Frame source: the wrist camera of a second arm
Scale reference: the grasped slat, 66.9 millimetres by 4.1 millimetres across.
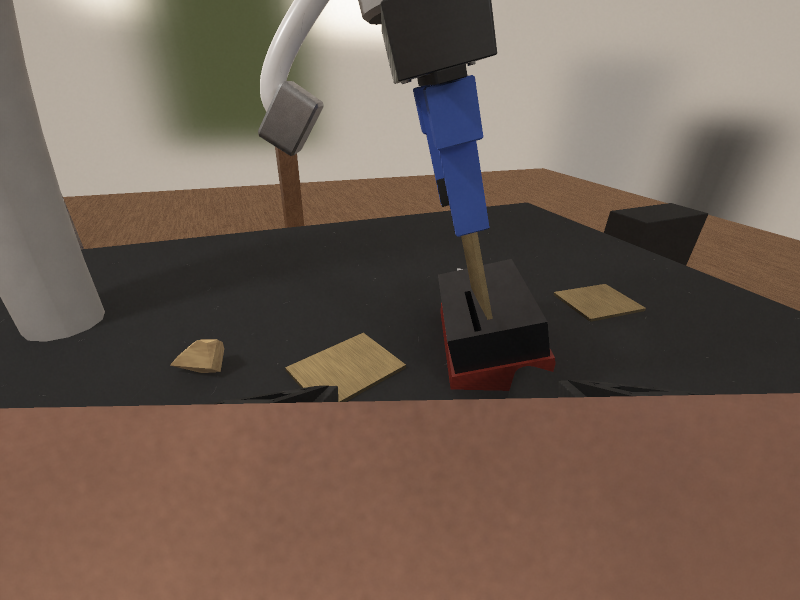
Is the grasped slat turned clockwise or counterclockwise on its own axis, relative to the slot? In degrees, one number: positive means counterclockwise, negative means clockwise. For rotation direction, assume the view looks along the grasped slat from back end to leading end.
4
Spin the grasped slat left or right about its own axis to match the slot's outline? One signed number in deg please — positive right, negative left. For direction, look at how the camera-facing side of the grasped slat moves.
-4
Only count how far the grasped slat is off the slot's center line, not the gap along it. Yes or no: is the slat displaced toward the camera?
Yes
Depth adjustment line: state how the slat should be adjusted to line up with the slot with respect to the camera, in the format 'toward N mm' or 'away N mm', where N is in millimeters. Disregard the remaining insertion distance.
away 18.7 mm
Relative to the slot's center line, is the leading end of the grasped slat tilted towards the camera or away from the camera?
towards
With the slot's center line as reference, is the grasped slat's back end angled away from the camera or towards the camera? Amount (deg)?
away, 6°
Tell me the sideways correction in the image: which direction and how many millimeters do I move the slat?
Left, 8.5 mm
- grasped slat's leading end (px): (480, 301)
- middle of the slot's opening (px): (472, 309)
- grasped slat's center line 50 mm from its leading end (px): (470, 245)
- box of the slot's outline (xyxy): [464, 290, 481, 331]
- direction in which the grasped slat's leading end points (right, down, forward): [0.23, 0.90, 0.38]
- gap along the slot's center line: 17.9 mm
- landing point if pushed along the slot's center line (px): (484, 319)
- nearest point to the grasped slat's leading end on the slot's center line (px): (469, 292)
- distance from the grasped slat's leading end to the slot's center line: 20.6 mm
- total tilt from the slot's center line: 6°
